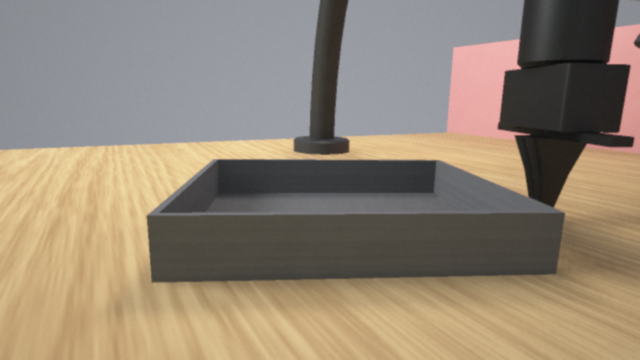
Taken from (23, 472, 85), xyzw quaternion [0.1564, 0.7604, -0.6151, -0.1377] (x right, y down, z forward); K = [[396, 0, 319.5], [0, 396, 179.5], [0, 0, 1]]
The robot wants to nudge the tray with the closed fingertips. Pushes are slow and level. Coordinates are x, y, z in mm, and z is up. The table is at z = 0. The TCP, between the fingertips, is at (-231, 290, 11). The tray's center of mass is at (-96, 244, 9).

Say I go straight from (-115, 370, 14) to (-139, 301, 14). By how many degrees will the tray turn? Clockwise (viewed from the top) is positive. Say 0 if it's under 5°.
-14
